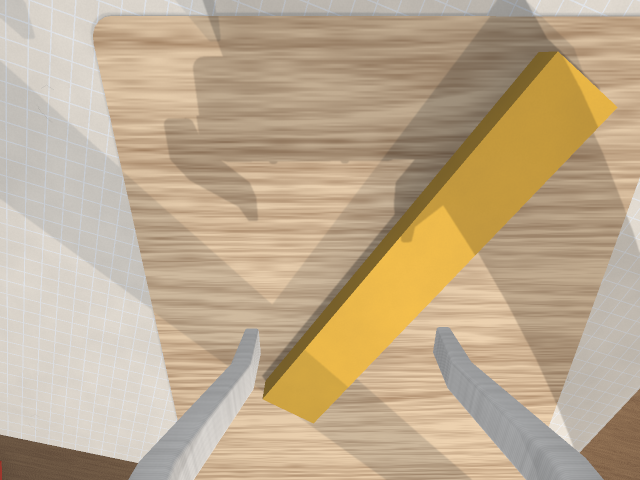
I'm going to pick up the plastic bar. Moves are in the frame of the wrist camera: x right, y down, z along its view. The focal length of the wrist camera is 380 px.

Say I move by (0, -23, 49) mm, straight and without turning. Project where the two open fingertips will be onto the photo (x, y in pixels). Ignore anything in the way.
(273, 278) and (408, 277)

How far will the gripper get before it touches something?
All the way

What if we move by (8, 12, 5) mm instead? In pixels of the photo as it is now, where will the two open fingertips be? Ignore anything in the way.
(278, 366) and (447, 365)

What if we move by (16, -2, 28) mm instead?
(299, 324) and (448, 323)

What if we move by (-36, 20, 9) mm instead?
(183, 379) and (349, 378)

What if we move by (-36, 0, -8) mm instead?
(170, 347) and (353, 345)
